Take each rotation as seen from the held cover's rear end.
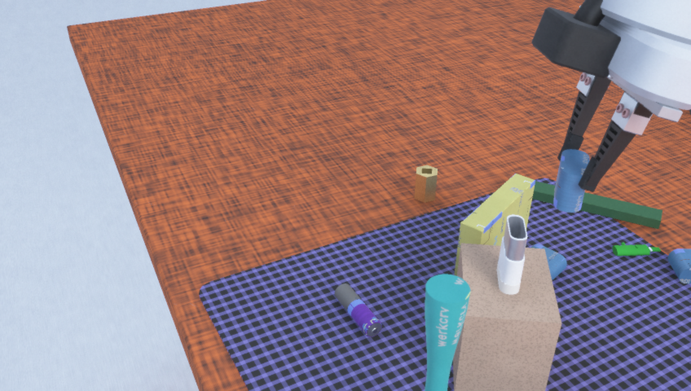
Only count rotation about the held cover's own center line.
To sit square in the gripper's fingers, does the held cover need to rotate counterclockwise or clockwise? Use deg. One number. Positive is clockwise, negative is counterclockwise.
-19
